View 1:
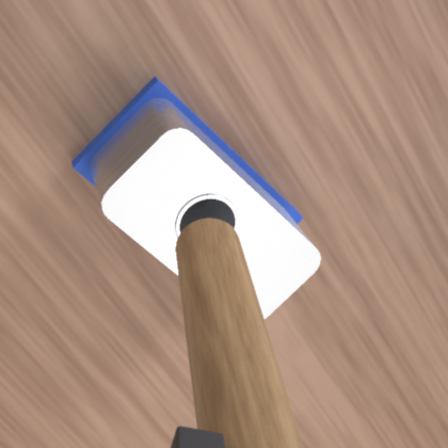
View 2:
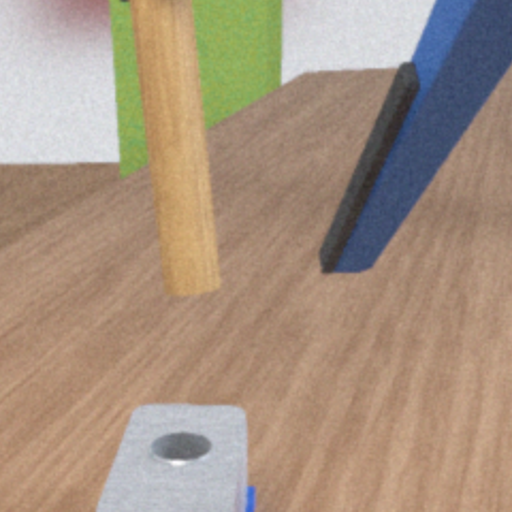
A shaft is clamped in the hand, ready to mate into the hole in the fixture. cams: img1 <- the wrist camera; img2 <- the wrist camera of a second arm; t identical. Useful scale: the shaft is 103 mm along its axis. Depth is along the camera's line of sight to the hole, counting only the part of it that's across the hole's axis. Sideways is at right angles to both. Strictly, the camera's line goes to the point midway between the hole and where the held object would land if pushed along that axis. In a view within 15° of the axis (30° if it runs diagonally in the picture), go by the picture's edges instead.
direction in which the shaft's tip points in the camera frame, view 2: [0.15, 0.95, 0.27]
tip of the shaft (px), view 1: x=208, y=248
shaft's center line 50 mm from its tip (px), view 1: x=231, y=356
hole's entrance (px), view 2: x=181, y=446
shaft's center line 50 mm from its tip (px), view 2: x=174, y=126
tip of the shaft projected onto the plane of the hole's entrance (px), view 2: x=197, y=418
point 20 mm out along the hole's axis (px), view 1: x=223, y=253
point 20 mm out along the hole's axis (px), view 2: x=178, y=388
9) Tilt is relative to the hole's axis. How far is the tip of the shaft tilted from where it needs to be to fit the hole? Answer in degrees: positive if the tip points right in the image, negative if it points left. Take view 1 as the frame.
+7.2°
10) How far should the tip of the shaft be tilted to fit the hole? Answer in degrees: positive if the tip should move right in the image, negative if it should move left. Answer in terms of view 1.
-7.2°
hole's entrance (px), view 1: x=207, y=224
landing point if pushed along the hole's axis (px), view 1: x=173, y=182
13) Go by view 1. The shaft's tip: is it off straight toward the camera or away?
Away, by 5.2°.
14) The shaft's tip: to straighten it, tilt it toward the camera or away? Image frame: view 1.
Toward, by 5.2°.
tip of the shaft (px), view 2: x=192, y=289
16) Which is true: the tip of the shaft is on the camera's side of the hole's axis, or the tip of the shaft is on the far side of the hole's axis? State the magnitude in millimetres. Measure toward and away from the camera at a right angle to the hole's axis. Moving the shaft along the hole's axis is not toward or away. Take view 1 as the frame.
camera's side, 19.8 mm
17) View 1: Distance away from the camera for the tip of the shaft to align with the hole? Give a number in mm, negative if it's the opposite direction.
19.8
